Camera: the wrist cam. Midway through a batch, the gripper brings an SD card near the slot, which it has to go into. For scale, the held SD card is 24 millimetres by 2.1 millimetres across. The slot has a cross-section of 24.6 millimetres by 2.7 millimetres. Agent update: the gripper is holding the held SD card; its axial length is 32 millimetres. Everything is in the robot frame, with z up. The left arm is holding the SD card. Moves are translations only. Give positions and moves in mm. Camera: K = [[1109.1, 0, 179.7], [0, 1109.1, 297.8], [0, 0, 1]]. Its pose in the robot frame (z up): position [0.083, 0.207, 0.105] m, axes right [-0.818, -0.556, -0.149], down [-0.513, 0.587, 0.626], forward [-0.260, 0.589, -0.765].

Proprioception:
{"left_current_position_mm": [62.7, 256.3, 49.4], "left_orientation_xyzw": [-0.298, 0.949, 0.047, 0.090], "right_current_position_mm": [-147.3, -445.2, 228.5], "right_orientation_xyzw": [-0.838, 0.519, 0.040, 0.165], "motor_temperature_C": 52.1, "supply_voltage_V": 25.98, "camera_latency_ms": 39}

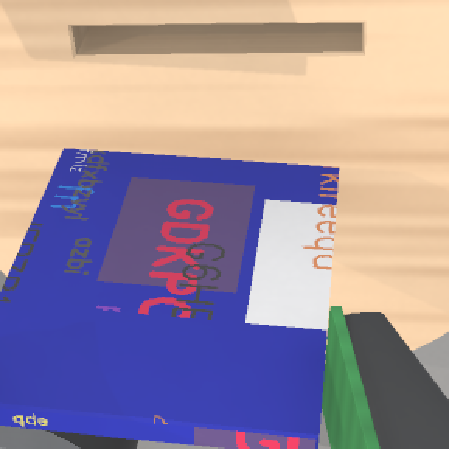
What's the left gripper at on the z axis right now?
49.4 mm

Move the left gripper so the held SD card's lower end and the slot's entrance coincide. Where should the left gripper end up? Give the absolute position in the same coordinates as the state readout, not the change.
[67.8, 247.7, 45.3]

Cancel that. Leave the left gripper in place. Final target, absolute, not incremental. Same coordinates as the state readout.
[62.7, 256.3, 49.4]
